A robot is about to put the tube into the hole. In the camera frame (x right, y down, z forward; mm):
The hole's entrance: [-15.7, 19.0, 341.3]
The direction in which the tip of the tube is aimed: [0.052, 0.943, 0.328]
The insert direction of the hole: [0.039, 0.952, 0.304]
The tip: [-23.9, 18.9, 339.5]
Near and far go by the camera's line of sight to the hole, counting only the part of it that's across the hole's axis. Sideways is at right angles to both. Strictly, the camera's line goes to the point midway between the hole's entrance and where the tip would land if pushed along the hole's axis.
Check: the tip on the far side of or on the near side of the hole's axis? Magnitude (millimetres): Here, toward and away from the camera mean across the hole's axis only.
1 mm to the near side
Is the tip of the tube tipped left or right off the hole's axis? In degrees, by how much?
0.9° right
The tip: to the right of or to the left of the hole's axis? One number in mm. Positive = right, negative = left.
-8
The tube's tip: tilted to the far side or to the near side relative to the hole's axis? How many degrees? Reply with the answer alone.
1.4° to the far side
